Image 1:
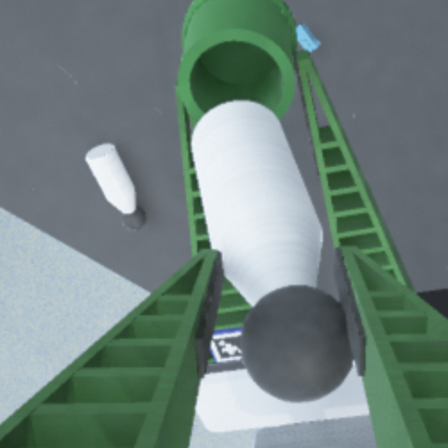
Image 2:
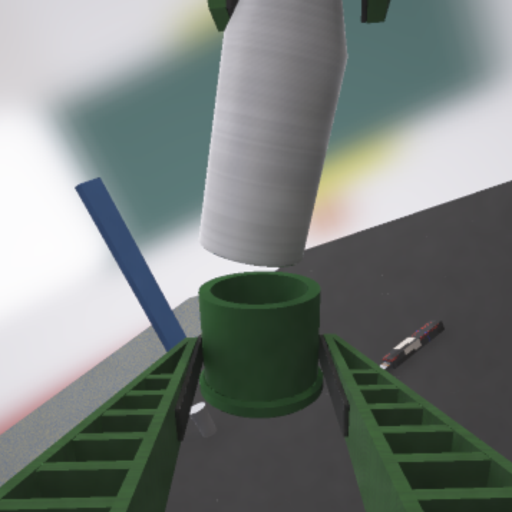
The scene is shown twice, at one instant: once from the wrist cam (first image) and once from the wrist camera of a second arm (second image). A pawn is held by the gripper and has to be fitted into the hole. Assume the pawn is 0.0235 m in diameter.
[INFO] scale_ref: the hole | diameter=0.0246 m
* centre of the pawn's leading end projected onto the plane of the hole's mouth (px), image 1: [239, 116]

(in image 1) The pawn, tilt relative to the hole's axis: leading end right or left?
left
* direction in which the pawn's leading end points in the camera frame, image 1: [-0.20, -0.68, 0.70]
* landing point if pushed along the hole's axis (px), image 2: [252, 299]
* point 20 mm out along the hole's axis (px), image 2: [257, 206]
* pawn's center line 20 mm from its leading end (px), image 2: [267, 156]

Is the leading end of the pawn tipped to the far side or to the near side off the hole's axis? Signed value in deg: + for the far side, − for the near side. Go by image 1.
1

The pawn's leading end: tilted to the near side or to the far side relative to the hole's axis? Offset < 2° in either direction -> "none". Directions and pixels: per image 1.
none
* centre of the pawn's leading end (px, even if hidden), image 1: [237, 140]
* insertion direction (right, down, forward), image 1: [0.00, -0.70, 0.72]
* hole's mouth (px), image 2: [259, 287]
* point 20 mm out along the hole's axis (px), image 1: [233, 128]
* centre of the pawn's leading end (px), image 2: [250, 249]
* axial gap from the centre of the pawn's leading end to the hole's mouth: 11.9 mm
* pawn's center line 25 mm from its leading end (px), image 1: [255, 201]
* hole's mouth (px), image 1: [236, 85]

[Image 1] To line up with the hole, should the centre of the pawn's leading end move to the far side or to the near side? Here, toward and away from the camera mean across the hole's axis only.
near side

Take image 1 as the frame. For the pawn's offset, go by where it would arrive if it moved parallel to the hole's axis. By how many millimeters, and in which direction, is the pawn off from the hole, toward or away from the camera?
9.0 mm away from the camera
